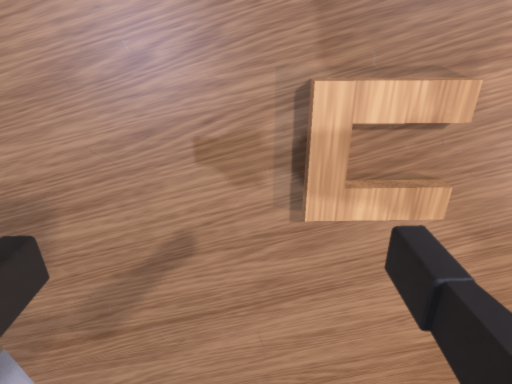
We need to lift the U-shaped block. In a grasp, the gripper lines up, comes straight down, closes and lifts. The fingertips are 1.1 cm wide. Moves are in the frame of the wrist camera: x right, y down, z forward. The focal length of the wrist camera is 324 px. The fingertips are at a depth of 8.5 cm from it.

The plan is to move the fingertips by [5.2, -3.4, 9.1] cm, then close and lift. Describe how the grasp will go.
It's held firmly, and lifts cleanly.
